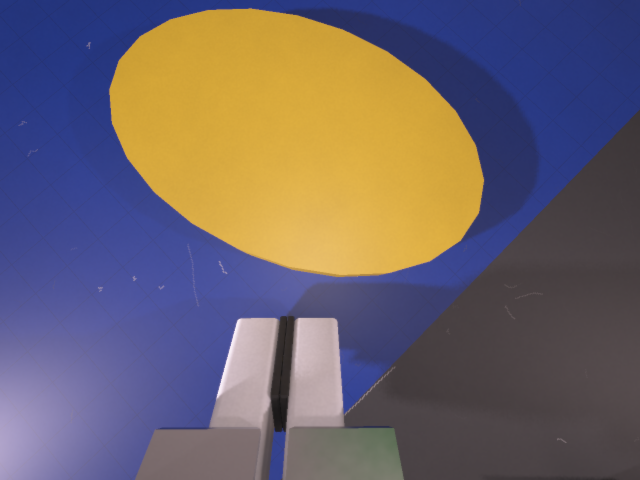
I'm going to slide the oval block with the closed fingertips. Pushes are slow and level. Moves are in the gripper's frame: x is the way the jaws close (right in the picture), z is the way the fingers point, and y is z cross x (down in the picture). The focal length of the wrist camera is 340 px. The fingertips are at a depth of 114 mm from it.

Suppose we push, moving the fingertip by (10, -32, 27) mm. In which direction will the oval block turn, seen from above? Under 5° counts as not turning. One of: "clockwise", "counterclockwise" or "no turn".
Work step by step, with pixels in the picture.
The push goes from (288, 333) to (319, 210).
In the picture, it goes mostly up.
The center of mass is at (295, 146).
The push's line passes right of the center of mass.
Pushing up, right of the center of mass, turns it counterclockwise.
Answer: counterclockwise

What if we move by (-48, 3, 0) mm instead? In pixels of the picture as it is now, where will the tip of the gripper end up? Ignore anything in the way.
(148, 340)
